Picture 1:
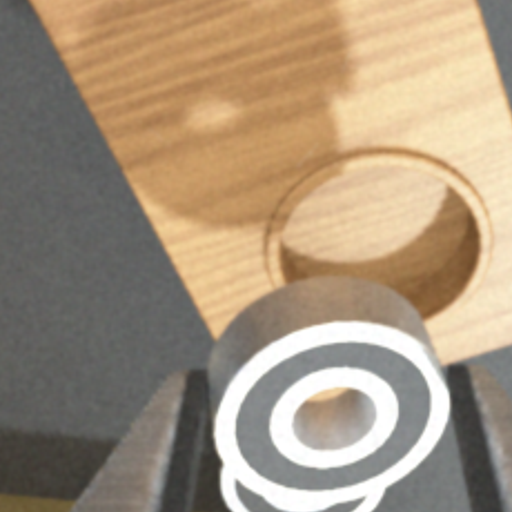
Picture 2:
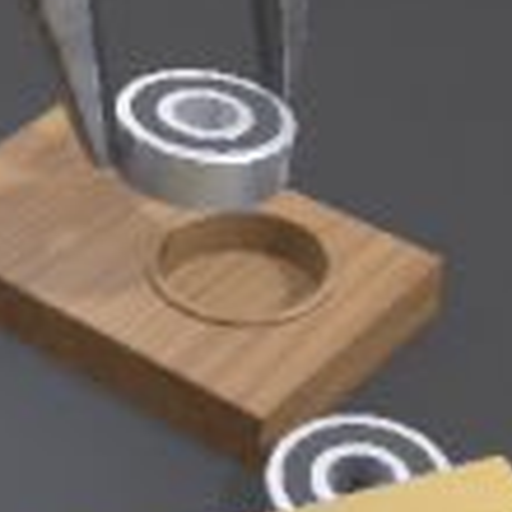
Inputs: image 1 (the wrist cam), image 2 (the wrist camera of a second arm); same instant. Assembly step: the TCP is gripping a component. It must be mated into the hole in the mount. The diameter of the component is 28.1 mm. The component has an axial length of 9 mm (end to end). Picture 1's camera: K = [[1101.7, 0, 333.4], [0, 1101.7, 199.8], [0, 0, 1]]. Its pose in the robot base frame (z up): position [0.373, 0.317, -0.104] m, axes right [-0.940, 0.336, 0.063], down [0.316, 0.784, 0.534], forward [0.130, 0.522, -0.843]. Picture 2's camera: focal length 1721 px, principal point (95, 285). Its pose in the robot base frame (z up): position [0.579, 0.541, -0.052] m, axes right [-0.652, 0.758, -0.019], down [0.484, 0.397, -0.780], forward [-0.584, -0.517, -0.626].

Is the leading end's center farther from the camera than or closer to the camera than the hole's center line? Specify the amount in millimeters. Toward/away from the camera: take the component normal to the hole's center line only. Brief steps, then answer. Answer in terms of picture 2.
Picture 2: leading end at (198, 164), hole at (243, 259)
Picture 1: leading end at (320, 368), hole at (380, 253)
Let g be the gap along the axis, d the offset away from picture 2's camera, and s the offset to the right in picture 2
s ≈ -7.8 mm
In picture 2 it looks 14.9 mm out along the axis: 0.79 g + 0.61 d + 0.01 s = 14.9
In picture 1 it looks 12.7 mm out along the axis: 0.58 g - 0.59 d + 0.56 s = 12.7
Solving: g = 23.5 mm, d = -5.9 mm
So: closer, 5.9 mm

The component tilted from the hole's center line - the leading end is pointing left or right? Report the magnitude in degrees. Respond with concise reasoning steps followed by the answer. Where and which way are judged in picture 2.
Leading end at (198, 164)
10 mm back along its center line: (206, 108)
If it were straight, that would be at (199, 110)
The difference has a component of 6.9 px right
At about 6.45 px/mm, that's 6.9 / 6.45 = 1.1 mm
Its back end leans asin(1.1 / 10) = 6° that way, so its leading end points left
So: left, 6°

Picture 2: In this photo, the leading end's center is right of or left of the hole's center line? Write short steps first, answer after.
Leading end at (198, 164), hole at (243, 259)
Gap along the axis ≈ 23.5 mm
Pushed straight in, it lands at (195, 279)
Its miss has a component of 46.7 px left
Scale that way ≈ 5.95 px/mm
Offset = 46.7 / 5.95 = 7.8 mm
So: left
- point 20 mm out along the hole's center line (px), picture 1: (395, 344)
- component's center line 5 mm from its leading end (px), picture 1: (327, 395)
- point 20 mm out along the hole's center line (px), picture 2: (247, 162)
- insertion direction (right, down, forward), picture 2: [0.02, 0.78, 0.63]
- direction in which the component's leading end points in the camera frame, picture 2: [-0.09, 0.81, 0.57]
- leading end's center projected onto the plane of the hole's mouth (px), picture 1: (311, 258)
